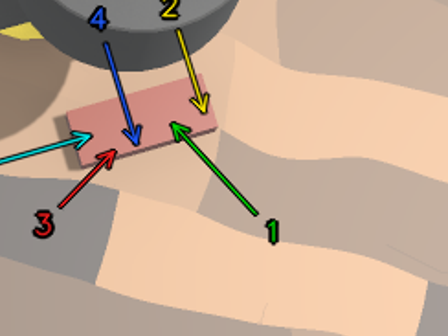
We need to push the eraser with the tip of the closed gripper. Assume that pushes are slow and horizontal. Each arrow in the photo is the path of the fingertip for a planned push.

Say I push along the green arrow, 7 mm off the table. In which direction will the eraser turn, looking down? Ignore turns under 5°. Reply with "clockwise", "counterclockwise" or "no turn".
counterclockwise
